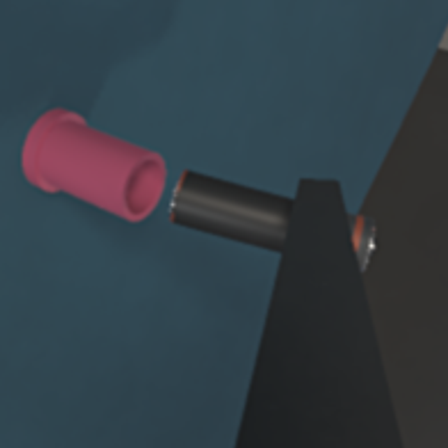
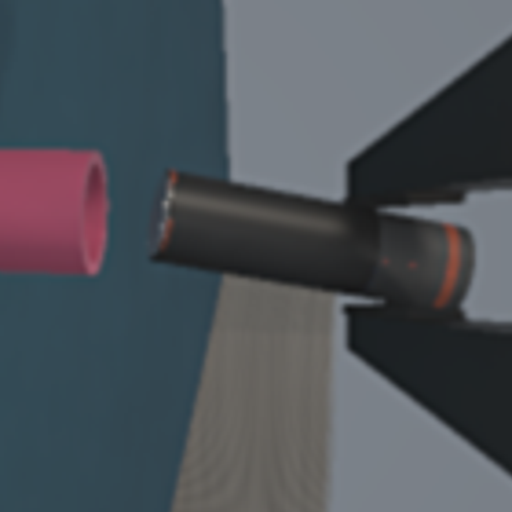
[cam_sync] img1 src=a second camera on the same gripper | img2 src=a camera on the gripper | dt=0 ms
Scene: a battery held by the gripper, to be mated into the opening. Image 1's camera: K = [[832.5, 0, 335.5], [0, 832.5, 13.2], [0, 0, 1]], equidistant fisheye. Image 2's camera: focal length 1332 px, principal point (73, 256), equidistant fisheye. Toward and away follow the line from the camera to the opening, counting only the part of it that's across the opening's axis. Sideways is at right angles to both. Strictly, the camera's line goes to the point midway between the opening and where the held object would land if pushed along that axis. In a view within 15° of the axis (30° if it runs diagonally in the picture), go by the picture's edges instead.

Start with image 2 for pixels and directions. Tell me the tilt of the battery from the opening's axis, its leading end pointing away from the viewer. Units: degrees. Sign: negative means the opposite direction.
-19

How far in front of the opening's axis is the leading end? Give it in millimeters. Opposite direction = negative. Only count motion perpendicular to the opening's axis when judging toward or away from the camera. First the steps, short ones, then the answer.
Image 2: leading end at (157, 215), opening at (94, 213)
Image 1: leading end at (177, 195), opening at (144, 187)
Let g be the gap along the axis, d the offset away from image 2's camera, and s the offset downward in image 2
s ≈ 0.0 mm
In image 2 it looks 9.5 mm out along the axis: 0.98 g + 0.2 d = 9.5
In image 1 it looks -1.2 mm across the axis (down is positive): -0.64 d + 0.77 s = -1.2
Solving: g = 9.3 mm, d = 1.9 mm
Answer: -1.9

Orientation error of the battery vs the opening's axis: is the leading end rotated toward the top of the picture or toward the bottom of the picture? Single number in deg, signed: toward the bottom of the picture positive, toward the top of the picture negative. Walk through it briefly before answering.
Leading end at (157, 215)
50 mm back along its center line: (457, 270)
If it were straight, that would be at (489, 225)
The difference has a component of 48.1 px toward the bottom of the picture
At about 6.49 px/mm, that's 48.1 / 6.49 = 7.4 mm
Its tail end leans asin(7.4 / 50) = 9° that way, so its leading end points toward the top of the picture
Answer: -9
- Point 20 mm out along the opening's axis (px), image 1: (208, 213)
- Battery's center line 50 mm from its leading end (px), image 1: (368, 246)
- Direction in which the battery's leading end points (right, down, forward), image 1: [-0.97, -0.25, 0.02]
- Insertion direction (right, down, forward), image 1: [-0.90, -0.23, 0.38]
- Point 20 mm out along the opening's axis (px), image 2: (226, 216)
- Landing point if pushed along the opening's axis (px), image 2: (97, 213)
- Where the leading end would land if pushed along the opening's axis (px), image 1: (148, 184)

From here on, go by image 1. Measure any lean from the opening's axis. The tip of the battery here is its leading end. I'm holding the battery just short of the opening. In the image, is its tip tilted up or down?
Down

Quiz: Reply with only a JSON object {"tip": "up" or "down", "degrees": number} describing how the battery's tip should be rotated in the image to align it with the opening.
{"tip": "up", "degrees": 6}

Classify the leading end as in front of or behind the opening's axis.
Behind
